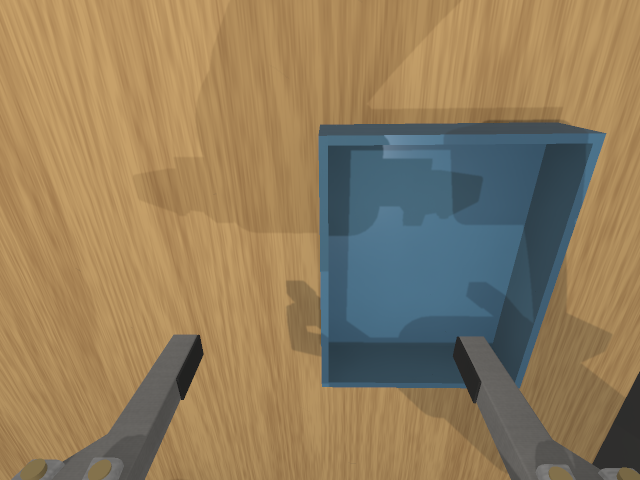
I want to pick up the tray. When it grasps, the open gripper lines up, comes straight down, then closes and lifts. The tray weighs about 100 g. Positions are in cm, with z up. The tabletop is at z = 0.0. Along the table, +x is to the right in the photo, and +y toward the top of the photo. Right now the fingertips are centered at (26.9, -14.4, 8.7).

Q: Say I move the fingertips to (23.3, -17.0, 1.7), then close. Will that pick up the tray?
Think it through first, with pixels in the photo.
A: Open fingertips: (186, 292) and (342, 292)
Their height above the table: 1.7 cm
Way in: clear.
The fingers overlap it by 1.6 cm from their tips.
Width at the pads: 0.4 cm
Once gripped, the pads press on it head-on.
Weight: about 100 g
Center of mass: (425, 261), 5.8 cm horizontally from the middle of where it's gripped
The pads can hold that.
Answer: Yes
